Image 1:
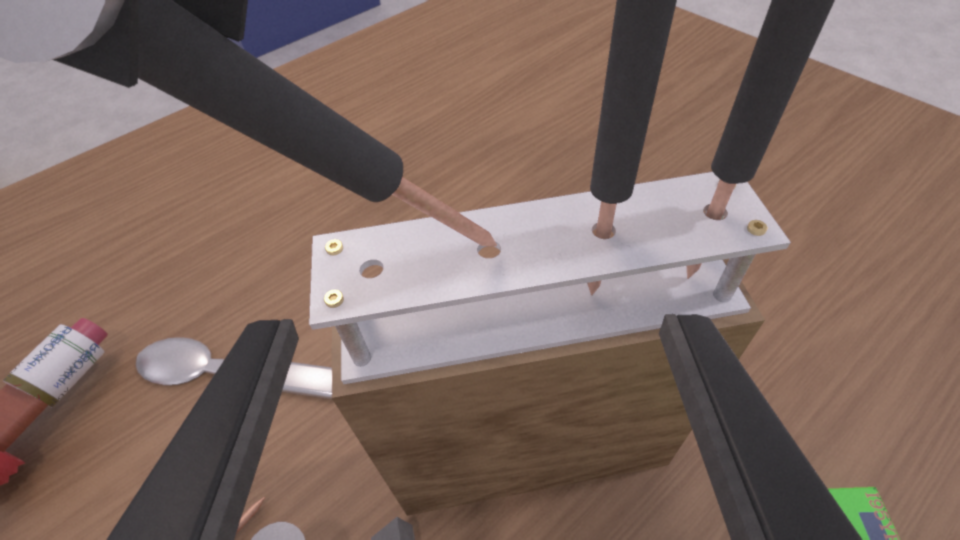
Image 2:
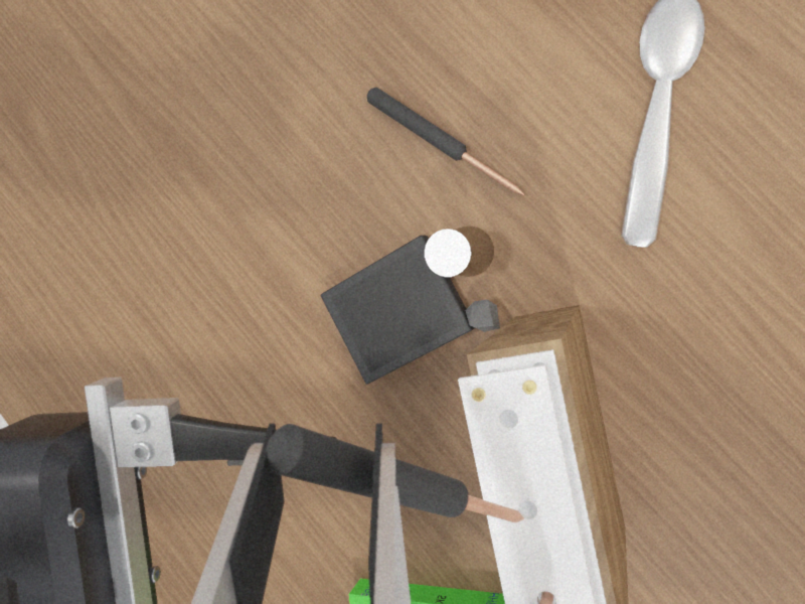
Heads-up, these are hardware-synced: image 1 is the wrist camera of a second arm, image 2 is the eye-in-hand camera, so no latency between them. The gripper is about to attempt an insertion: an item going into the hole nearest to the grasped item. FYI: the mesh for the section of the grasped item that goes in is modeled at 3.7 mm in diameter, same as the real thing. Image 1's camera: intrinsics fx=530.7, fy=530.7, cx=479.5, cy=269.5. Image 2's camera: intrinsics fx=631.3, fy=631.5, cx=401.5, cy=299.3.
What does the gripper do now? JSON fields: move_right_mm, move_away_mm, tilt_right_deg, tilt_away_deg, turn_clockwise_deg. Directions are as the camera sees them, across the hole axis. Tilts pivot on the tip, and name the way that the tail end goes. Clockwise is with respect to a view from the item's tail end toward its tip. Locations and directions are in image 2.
{"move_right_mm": 0.4, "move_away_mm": -2.0, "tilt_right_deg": 26, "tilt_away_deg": 22, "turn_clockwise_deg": 0}
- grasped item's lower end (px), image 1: (496, 245)
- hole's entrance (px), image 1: (489, 249)
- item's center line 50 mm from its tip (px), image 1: (342, 152)
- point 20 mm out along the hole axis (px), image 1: (485, 187)
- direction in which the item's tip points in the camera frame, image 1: [0.51, 0.25, 0.82]
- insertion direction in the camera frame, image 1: [0.06, 0.62, 0.78]
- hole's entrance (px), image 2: (527, 509)
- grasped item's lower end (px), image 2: (523, 518)
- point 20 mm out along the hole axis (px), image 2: (518, 539)
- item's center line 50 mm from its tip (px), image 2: (432, 492)
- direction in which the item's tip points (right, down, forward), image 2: [0.58, 0.38, 0.72]
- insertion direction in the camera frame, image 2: [0.32, -0.09, 0.94]
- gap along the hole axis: 3 mm
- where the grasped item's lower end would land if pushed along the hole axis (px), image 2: (524, 515)
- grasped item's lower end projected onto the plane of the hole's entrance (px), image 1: (496, 252)
